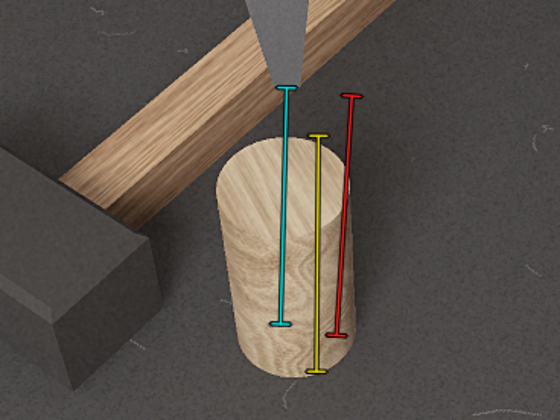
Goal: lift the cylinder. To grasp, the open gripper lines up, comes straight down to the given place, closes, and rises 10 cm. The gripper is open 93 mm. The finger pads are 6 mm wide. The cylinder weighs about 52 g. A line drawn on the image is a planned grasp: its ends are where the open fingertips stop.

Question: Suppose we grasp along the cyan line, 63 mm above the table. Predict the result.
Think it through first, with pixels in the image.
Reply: Open fingertips: (286, 87) and (280, 324)
Way in: clear.
The fingers overlap it by 8 mm from their tips.
Width at the pads: 39 mm
Once gripped, the pads press on it head-on.
Weight: about 52 g
Center of mass: (290, 261), 1 mm horizontally from the middle of where it's gripped
The pads can hold that.
Answer: It's held firmly, and lifts cleanly.
